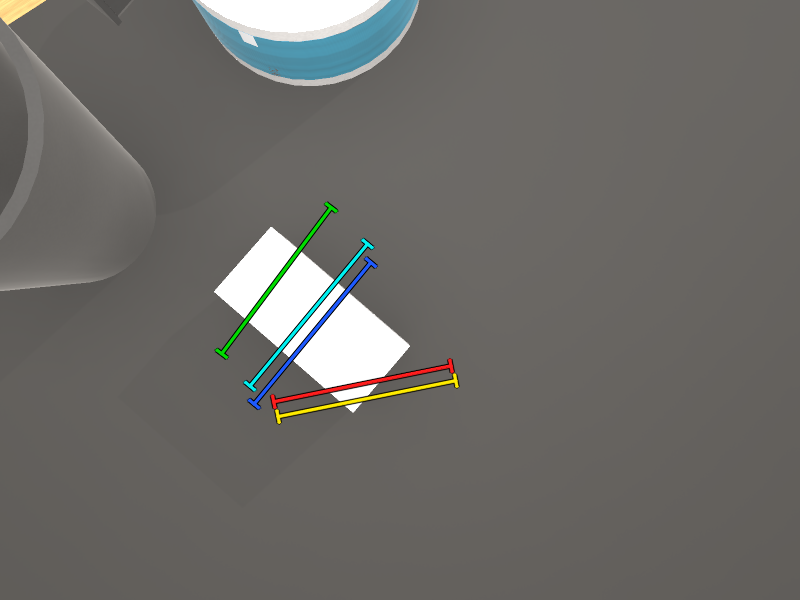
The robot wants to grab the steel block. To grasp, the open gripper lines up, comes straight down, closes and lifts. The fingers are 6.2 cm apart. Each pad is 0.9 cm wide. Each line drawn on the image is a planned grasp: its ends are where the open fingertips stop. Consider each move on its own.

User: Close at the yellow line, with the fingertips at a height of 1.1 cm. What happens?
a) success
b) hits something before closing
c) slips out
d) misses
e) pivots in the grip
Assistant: c

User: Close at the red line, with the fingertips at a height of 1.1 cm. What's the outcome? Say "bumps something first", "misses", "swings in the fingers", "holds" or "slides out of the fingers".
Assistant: slides out of the fingers
